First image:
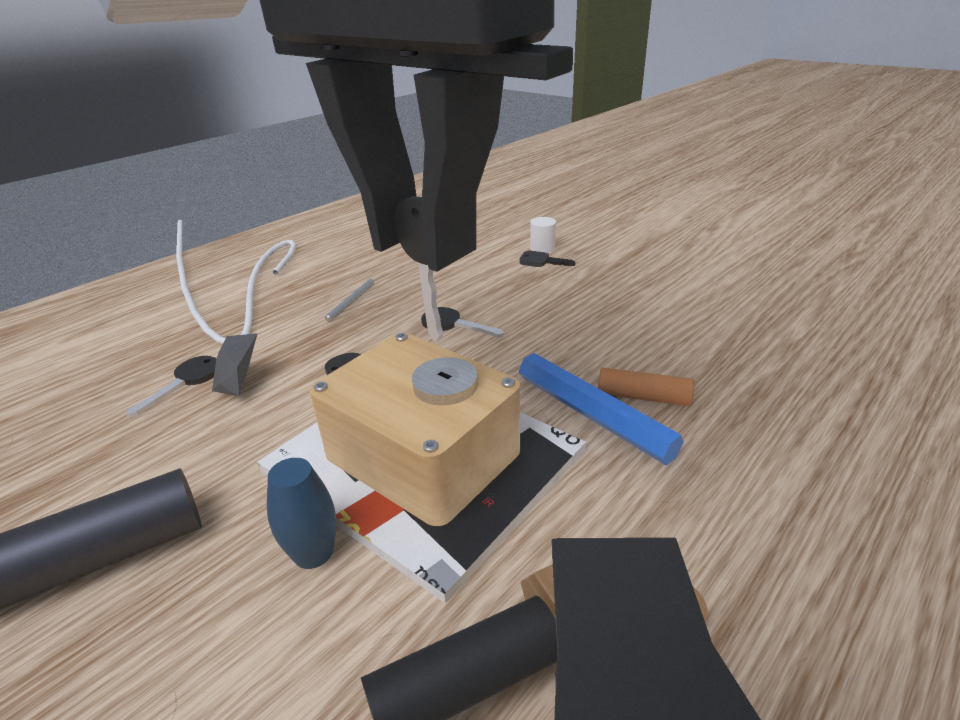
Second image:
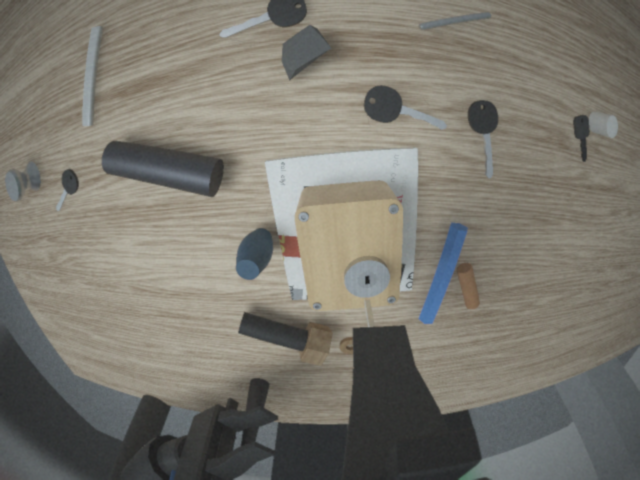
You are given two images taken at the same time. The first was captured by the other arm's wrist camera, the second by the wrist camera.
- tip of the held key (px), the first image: (436, 339)
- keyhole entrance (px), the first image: (444, 375)
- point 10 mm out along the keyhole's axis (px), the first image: (442, 355)
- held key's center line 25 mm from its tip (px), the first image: (428, 282)
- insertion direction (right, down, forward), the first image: [0.04, 0.83, 0.56]
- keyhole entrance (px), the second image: (367, 279)
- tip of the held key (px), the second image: (366, 300)
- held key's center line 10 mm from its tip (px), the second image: (368, 312)
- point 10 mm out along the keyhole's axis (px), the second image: (369, 290)
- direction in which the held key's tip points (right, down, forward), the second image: [0.03, -0.42, 0.91]
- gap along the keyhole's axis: 19.0 mm
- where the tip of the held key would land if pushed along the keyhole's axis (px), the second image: (363, 280)
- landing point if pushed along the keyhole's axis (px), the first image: (440, 378)
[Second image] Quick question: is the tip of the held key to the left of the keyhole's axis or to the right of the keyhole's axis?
left
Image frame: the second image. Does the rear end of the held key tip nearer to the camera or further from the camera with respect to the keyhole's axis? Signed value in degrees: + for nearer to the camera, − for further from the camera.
3.2
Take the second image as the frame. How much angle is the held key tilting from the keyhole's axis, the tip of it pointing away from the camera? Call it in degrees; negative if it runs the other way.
3.2
